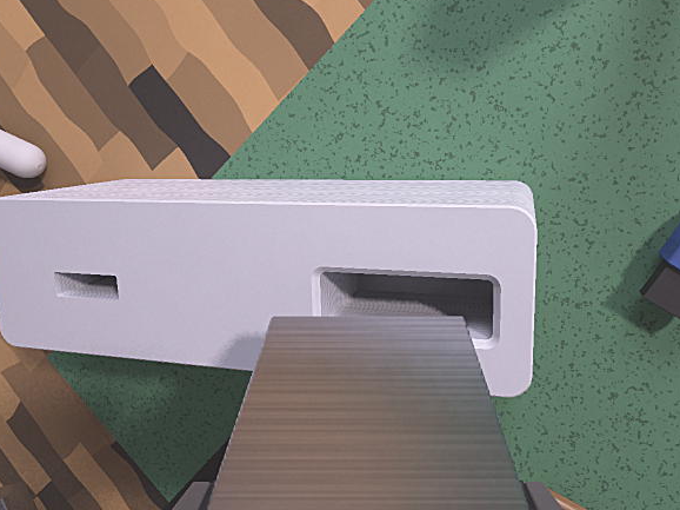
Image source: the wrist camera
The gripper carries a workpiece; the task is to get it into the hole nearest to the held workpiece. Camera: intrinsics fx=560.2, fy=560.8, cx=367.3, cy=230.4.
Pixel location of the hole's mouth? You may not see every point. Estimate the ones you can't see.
(402, 306)

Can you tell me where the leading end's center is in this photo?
(367, 343)

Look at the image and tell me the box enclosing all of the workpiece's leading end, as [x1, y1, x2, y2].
[270, 316, 465, 370]

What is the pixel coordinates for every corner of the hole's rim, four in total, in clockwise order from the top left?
(317, 273), (493, 282), (492, 342), (319, 329)

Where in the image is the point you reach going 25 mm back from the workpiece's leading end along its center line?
(367, 404)

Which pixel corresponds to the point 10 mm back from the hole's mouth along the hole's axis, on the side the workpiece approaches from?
(394, 318)

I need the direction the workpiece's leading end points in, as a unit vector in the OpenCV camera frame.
[0.00, -0.33, 0.94]

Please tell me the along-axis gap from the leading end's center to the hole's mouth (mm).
19.6

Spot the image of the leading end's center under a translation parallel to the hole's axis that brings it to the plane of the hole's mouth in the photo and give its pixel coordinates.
(385, 318)

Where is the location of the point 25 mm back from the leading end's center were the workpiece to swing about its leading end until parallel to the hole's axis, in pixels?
(336, 387)

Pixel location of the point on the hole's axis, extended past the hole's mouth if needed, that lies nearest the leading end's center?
(385, 331)

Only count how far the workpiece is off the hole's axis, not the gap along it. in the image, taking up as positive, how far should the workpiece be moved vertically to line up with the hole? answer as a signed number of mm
+3.9 mm

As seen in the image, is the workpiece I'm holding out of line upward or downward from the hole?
downward

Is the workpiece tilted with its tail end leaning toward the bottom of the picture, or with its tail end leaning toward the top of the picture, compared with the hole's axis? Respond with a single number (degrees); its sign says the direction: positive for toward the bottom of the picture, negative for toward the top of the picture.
8

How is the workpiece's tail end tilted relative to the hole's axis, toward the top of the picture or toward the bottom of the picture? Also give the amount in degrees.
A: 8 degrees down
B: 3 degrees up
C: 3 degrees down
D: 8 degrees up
A

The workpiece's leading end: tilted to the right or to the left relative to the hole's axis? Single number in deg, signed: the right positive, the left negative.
-15

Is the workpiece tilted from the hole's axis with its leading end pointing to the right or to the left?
Left

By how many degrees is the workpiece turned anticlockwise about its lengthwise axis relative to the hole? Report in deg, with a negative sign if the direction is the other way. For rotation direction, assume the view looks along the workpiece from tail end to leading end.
-2

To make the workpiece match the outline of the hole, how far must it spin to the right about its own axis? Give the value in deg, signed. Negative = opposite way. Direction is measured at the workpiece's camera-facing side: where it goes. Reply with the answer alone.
-2

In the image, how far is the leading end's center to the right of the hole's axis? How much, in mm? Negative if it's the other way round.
-4.8
